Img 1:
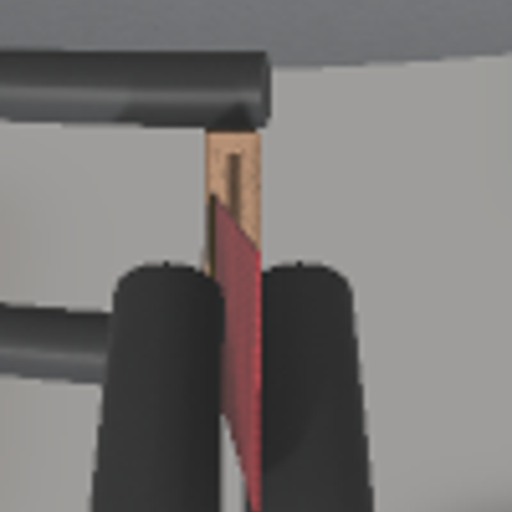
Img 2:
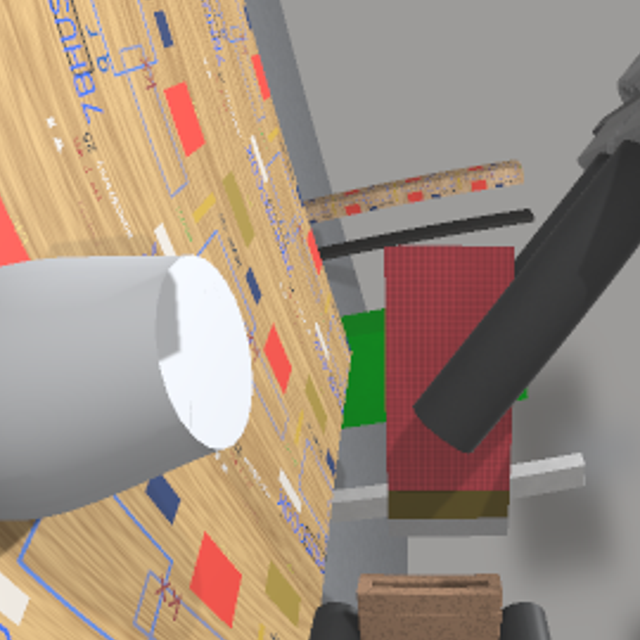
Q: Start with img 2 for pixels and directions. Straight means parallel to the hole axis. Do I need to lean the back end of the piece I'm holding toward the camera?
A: Yes.

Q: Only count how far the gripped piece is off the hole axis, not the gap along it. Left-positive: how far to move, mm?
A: 3.8 mm

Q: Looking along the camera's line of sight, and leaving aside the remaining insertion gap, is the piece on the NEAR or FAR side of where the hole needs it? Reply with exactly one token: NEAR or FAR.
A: NEAR

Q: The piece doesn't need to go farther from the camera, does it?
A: Yes, it does.

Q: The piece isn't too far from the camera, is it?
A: No, it isn't.
